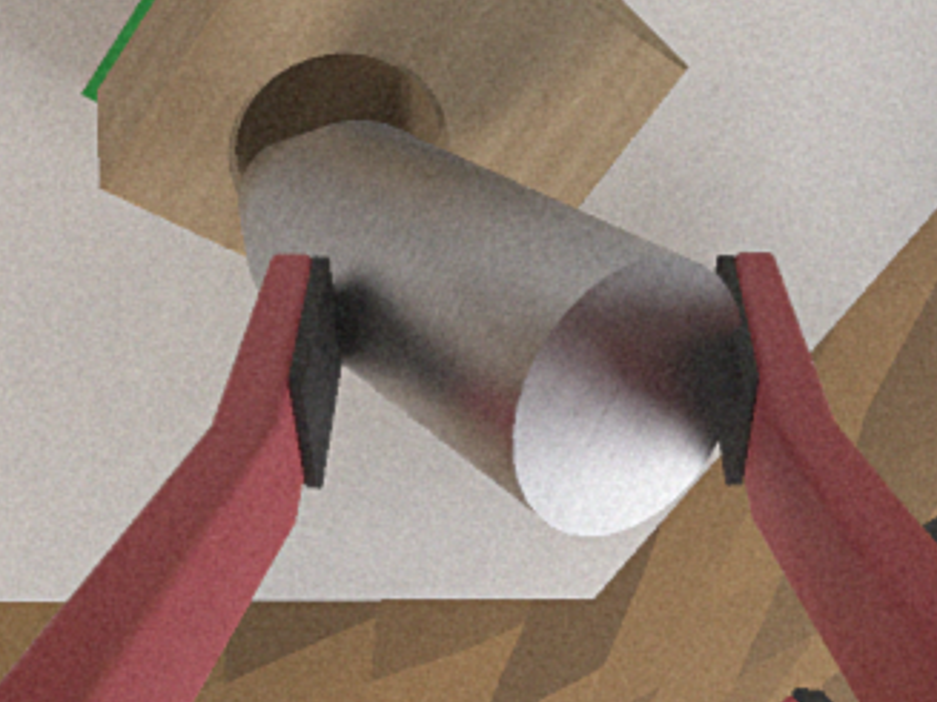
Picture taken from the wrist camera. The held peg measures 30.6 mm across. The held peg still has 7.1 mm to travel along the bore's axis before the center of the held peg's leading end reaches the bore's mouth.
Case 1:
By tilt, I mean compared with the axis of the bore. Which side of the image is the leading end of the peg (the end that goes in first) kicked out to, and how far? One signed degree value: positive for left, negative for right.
21°

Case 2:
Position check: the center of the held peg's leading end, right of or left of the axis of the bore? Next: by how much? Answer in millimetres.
Left, 9.1 mm

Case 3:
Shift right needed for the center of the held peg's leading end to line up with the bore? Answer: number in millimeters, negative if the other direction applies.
9.1

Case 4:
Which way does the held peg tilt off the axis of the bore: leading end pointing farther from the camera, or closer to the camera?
Farther

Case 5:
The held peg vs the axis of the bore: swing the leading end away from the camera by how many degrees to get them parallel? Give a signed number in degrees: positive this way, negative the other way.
-5

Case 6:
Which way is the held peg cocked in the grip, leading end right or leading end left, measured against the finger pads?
Left

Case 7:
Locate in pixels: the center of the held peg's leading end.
(290, 193)

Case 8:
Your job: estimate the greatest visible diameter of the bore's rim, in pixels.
206 px

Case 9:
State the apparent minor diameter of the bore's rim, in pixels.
182 px

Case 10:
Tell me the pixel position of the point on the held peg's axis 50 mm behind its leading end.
(477, 304)

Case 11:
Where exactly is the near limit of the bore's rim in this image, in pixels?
(312, 60)

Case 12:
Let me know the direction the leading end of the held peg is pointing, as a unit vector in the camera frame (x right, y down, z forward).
[-0.60, -0.30, 0.74]

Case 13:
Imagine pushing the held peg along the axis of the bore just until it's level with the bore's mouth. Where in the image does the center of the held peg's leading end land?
(284, 171)

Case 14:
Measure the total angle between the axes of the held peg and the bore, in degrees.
21°
